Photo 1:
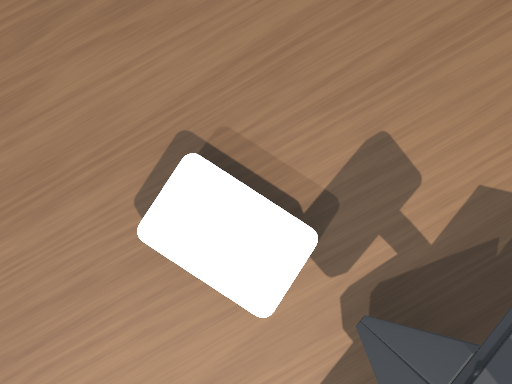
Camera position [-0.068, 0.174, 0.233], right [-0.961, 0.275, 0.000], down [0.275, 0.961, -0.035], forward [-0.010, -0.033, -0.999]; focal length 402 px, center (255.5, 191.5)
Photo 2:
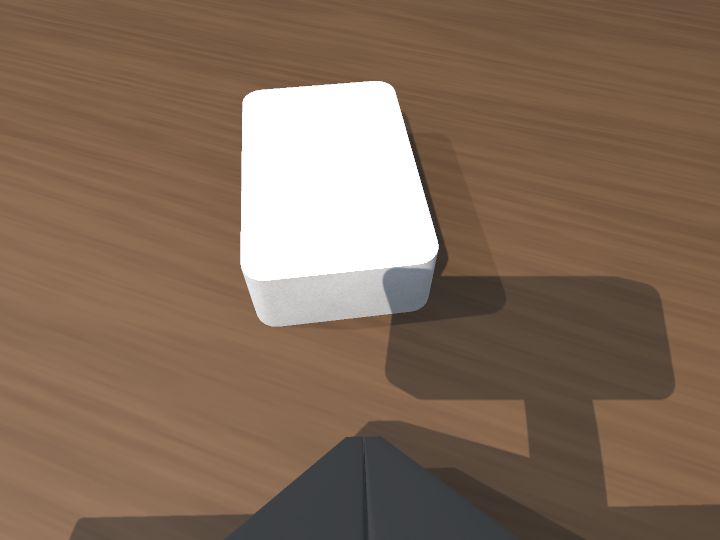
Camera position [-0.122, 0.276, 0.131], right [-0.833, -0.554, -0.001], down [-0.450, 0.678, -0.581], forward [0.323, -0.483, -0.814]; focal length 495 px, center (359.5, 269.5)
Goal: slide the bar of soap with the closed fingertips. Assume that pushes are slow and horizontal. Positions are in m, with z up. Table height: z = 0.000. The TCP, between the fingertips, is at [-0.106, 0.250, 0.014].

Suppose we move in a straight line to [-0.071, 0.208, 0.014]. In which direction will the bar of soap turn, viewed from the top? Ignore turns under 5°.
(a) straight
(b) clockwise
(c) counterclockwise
a
